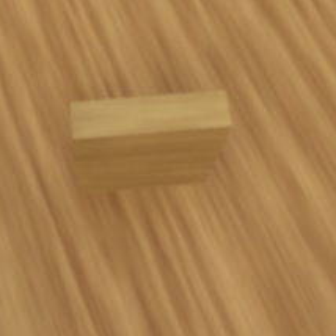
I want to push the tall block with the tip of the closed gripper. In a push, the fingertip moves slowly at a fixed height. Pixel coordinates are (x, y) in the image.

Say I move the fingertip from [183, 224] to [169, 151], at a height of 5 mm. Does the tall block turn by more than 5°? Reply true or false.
true

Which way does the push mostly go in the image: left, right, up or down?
up
